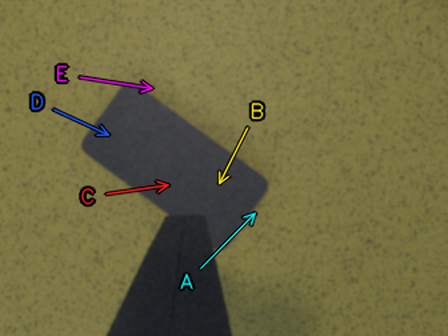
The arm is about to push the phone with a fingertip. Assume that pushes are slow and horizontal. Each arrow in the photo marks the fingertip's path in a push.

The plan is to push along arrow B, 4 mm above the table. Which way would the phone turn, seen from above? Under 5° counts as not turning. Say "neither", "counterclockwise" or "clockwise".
clockwise
